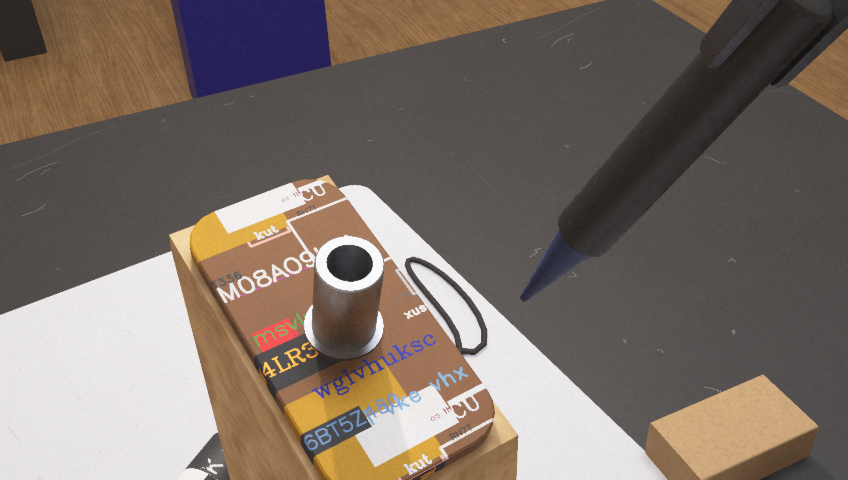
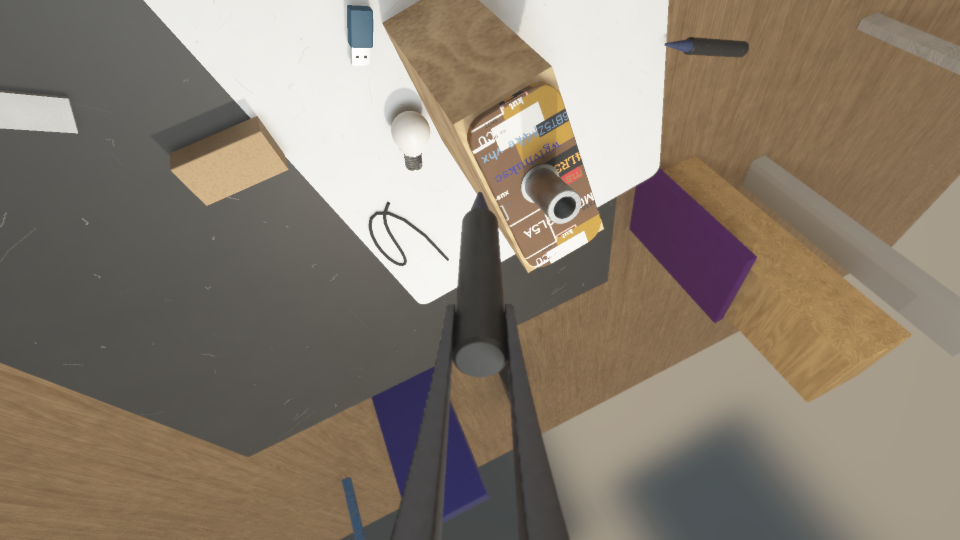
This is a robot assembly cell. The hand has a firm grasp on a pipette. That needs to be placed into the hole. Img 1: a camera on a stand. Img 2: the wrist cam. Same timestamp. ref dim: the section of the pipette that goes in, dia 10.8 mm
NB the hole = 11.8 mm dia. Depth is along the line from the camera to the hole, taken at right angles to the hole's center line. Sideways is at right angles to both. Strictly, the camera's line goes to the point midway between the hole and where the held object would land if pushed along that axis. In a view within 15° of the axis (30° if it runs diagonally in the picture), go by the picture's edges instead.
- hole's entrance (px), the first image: (349, 262)
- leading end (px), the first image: (523, 298)
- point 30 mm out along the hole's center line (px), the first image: (357, 183)
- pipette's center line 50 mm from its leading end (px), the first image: (637, 173)
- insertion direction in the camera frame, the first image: [-0.12, 0.62, 0.78]
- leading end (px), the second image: (480, 194)
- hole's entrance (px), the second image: (564, 207)
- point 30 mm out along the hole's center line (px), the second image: (596, 238)
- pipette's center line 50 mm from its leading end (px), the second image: (480, 253)
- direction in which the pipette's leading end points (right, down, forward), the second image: [0.00, -0.55, 0.84]
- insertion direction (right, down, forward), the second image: [-0.30, -0.55, 0.78]
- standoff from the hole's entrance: 0.5 mm
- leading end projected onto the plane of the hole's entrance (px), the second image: (479, 193)
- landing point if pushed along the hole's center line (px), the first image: (523, 299)
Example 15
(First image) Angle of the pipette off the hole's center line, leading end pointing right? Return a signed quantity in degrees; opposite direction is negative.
-17
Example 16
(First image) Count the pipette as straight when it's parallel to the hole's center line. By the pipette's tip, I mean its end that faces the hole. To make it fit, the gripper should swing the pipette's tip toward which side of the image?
Right
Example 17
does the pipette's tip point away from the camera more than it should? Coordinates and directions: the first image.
no
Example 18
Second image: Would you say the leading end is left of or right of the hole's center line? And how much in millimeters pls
left, 24.4 mm
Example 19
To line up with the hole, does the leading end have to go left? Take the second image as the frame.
no
